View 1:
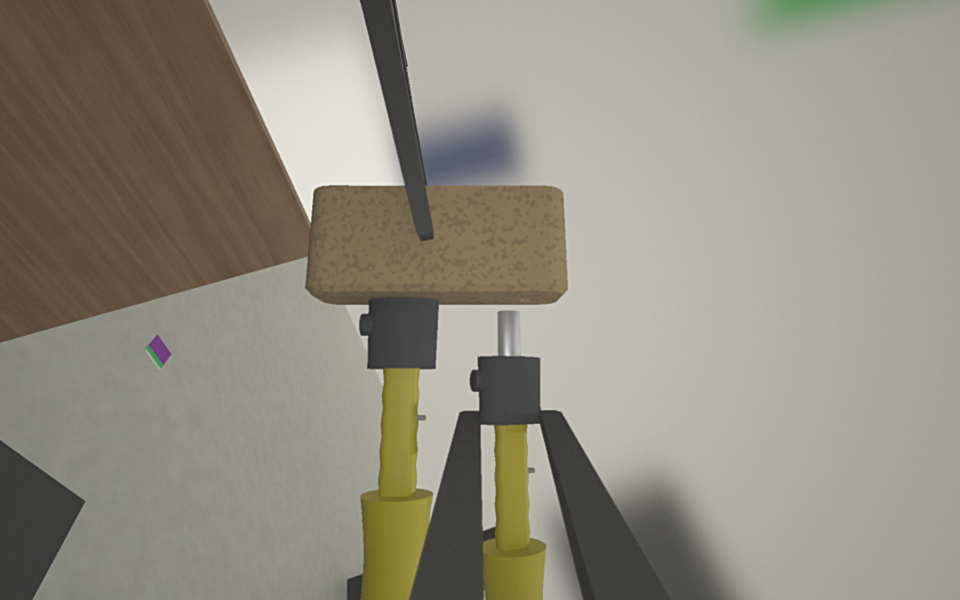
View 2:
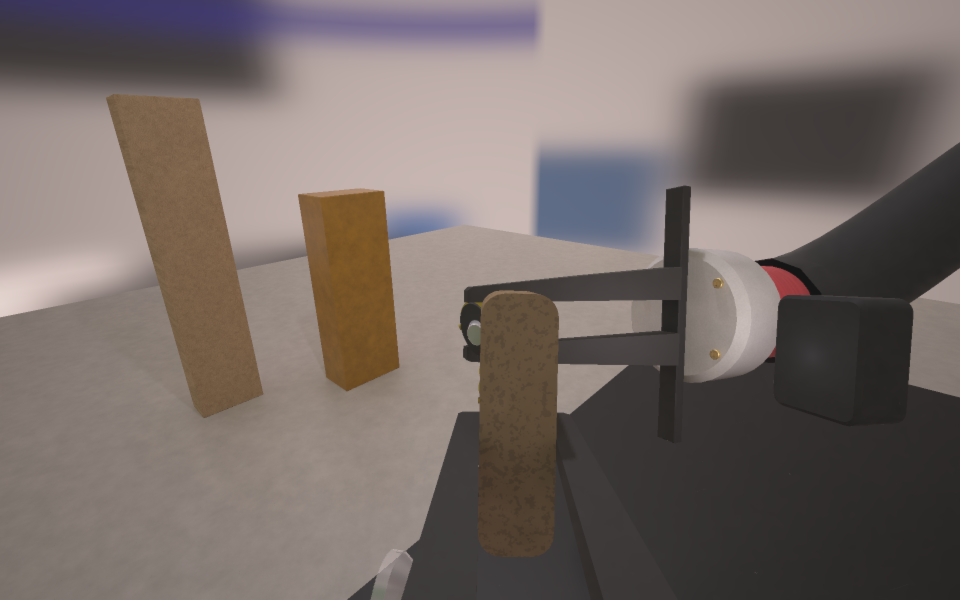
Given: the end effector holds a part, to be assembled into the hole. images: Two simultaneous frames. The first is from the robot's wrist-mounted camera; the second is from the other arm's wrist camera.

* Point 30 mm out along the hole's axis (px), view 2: [499, 308]
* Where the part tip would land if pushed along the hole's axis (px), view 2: [475, 335]
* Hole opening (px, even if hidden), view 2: [503, 315]
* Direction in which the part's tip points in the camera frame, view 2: [0.00, 0.05, -1.00]
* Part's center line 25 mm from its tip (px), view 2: [476, 326]
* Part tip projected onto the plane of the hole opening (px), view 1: [508, 306]
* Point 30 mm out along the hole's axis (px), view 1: [538, 413]
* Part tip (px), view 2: [475, 334]
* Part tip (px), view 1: [508, 311]
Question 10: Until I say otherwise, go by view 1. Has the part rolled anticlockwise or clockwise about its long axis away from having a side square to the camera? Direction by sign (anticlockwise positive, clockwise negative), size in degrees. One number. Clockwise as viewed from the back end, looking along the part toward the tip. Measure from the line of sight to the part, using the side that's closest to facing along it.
-24
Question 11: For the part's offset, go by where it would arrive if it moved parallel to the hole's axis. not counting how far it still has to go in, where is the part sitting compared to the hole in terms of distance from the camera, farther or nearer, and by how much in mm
farther, 8.0 mm
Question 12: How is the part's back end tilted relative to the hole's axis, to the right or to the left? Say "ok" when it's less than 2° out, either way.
ok
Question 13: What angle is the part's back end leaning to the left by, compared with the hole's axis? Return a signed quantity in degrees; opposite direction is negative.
0
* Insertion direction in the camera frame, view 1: [0.00, -0.98, 0.21]
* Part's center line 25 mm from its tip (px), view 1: [510, 399]
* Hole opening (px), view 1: [534, 300]
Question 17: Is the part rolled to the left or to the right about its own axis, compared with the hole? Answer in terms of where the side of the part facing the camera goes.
Right
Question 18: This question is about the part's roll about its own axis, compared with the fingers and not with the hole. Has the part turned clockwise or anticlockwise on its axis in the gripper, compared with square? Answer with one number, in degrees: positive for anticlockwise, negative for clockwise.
-19
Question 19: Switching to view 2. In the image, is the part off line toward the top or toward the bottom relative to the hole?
Toward the bottom
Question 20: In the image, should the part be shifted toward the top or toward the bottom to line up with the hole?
Toward the top
